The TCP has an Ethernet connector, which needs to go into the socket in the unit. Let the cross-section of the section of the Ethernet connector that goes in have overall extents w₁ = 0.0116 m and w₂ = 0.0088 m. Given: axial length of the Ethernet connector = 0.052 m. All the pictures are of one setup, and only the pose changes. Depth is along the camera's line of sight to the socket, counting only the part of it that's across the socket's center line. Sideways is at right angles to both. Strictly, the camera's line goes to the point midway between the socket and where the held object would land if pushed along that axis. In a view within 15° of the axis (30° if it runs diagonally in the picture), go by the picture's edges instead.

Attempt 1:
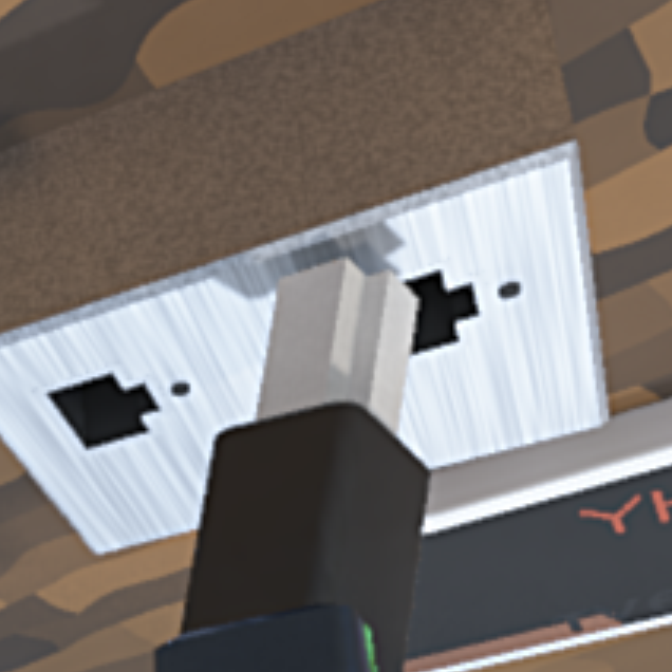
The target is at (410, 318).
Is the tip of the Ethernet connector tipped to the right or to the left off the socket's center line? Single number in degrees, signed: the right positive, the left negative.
15
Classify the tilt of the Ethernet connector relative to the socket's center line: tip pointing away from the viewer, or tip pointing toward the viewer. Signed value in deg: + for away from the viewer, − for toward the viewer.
-1
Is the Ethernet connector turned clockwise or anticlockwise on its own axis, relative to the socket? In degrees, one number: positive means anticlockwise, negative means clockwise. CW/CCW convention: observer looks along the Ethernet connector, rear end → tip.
18
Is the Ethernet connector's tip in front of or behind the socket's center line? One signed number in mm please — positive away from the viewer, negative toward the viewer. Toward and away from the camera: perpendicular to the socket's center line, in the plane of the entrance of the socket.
-9.0
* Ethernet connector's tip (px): (346, 299)
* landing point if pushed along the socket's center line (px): (342, 276)

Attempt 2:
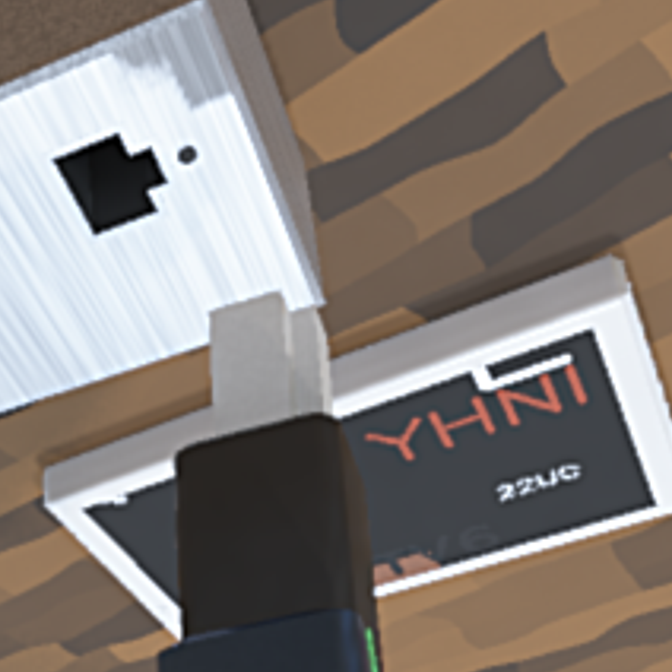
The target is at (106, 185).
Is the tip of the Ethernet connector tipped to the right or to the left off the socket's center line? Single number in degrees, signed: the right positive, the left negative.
2
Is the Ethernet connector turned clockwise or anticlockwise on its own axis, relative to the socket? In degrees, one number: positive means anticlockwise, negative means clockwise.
-1
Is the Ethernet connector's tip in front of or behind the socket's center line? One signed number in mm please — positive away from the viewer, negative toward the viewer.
-1.3
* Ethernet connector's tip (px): (260, 336)
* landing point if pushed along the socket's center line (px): (237, 149)

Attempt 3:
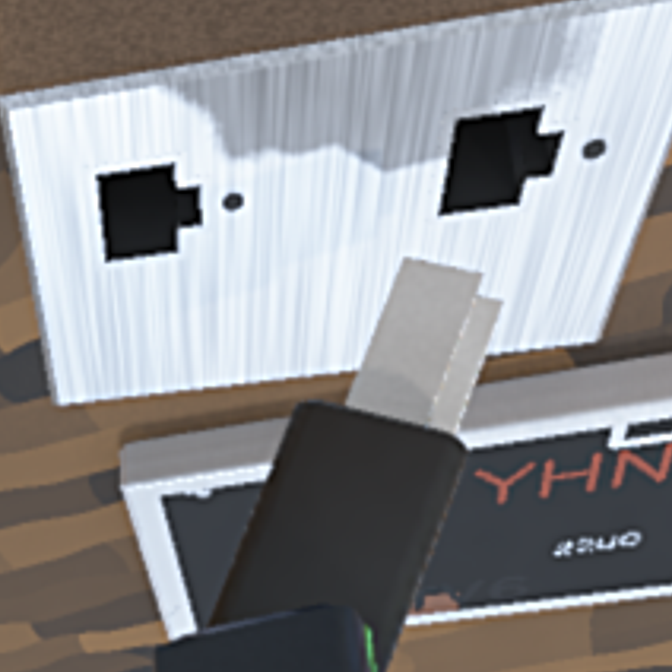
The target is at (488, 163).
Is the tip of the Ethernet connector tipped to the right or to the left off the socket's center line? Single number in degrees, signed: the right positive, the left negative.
25
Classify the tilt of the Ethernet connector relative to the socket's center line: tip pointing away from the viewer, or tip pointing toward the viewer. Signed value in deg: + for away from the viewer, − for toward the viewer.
-1
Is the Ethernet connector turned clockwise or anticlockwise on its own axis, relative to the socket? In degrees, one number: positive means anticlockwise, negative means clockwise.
-1
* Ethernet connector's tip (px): (434, 300)
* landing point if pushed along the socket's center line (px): (417, 175)
